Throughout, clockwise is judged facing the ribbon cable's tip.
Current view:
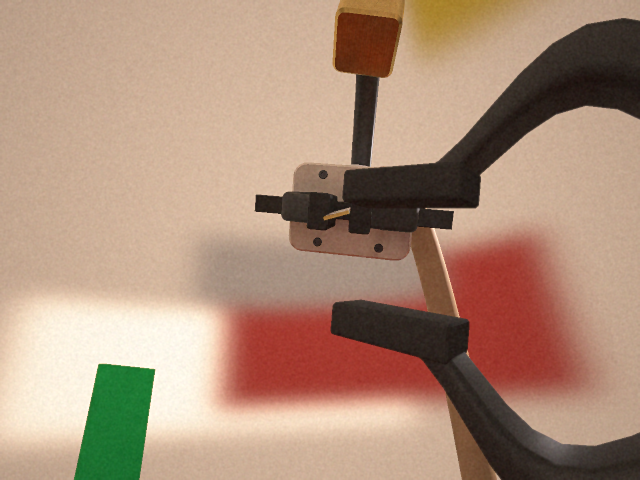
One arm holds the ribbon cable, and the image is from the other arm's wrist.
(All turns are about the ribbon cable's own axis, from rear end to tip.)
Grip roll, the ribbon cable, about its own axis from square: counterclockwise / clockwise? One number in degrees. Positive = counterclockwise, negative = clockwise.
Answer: 20
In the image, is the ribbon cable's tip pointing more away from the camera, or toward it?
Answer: Toward
